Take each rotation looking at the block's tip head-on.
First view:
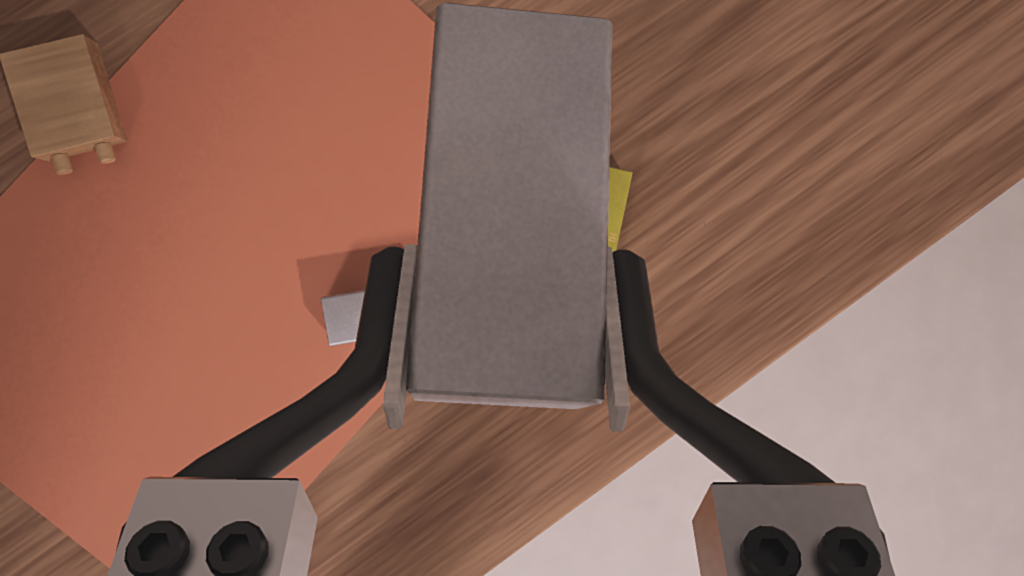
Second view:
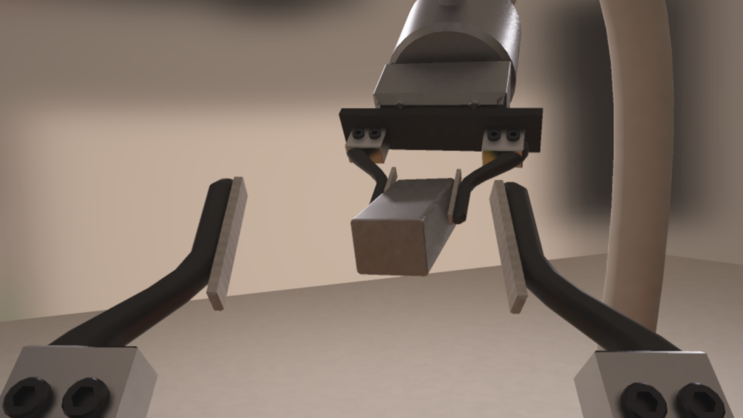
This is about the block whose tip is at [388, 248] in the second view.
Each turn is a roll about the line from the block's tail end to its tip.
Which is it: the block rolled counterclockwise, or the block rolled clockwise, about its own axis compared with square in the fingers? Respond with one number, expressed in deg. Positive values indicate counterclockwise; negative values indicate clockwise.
4.6

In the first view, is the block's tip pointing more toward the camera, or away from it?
Away
